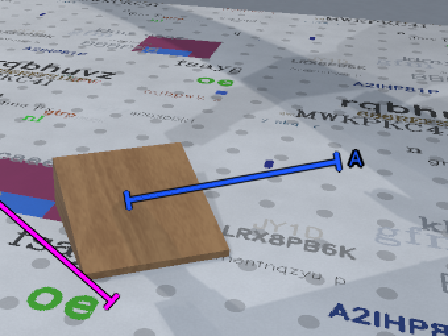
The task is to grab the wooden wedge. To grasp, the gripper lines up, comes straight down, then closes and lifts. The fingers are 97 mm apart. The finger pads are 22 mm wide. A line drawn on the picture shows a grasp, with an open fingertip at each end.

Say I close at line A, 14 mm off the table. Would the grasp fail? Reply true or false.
true
